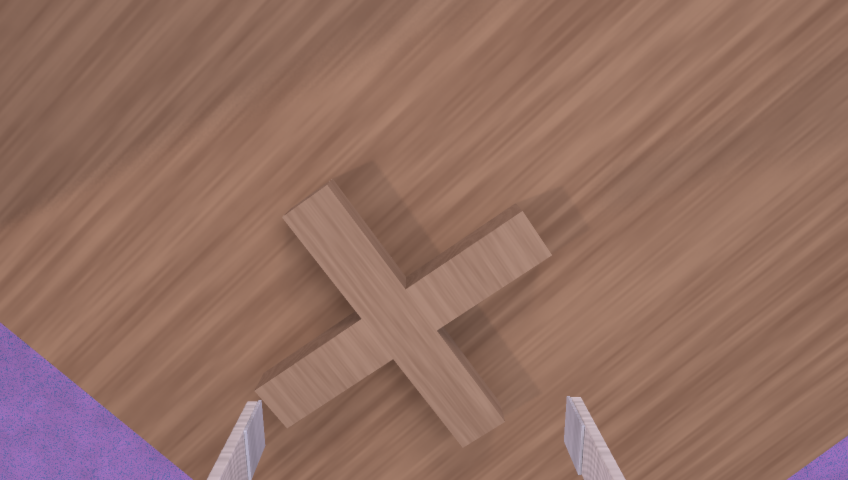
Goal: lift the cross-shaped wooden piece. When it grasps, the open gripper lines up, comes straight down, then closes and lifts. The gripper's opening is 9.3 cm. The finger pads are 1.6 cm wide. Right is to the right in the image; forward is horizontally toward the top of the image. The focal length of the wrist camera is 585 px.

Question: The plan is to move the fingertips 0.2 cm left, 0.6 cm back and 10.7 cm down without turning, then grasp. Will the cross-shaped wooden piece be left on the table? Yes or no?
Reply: No
